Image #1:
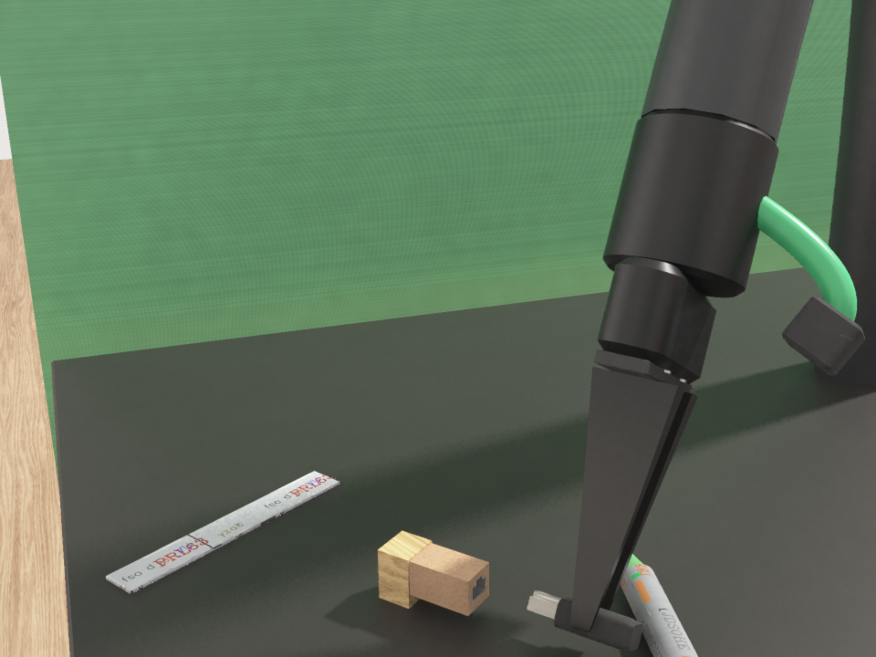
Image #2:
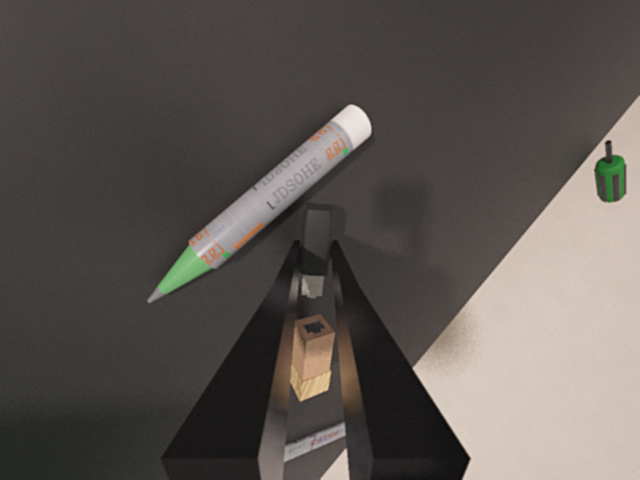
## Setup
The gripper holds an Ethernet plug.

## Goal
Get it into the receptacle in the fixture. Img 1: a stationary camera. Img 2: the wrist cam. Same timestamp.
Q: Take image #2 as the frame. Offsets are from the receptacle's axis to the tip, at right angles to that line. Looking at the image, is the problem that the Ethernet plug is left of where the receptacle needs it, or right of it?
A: It's left of it.
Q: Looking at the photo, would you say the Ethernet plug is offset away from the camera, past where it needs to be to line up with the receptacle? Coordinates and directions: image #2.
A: No
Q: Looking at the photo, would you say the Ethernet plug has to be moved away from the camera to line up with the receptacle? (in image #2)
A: Yes
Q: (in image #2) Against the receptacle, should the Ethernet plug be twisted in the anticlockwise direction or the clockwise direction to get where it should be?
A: anticlockwise
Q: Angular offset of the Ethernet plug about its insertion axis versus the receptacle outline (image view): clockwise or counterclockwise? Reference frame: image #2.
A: clockwise
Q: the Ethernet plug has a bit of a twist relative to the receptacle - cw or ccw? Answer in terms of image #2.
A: cw
